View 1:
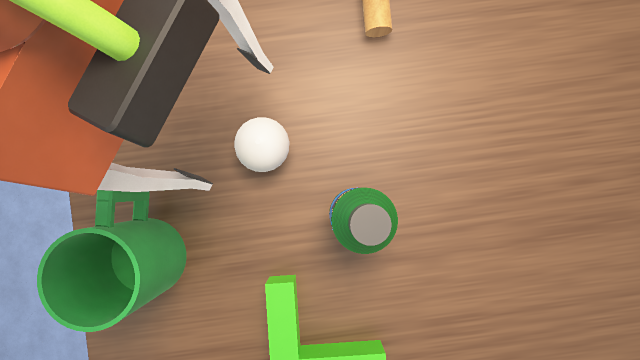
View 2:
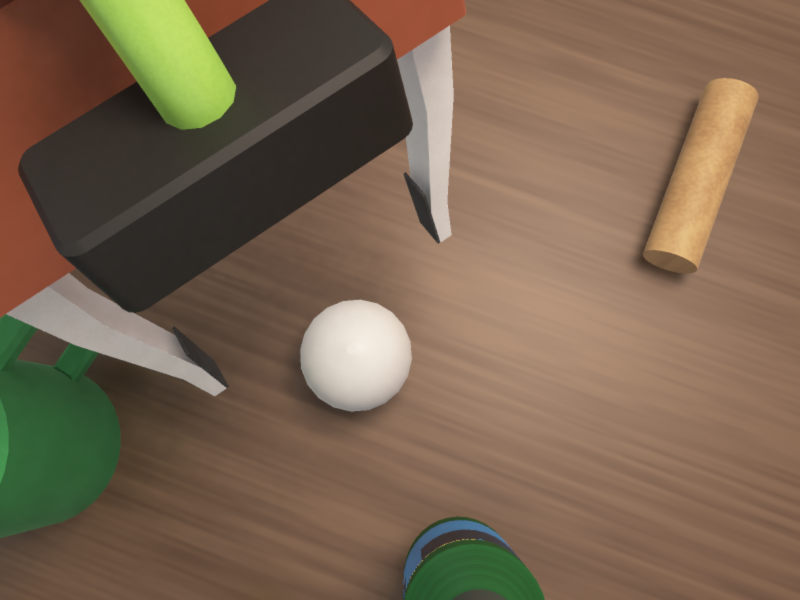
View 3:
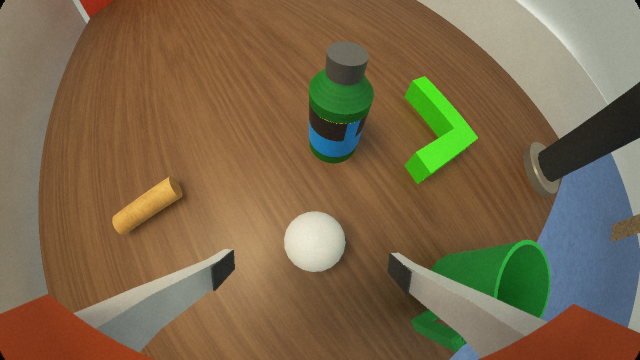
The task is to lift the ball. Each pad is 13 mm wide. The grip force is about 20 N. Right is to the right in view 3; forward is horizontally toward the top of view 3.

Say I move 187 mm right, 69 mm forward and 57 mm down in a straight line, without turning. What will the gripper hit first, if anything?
The ball
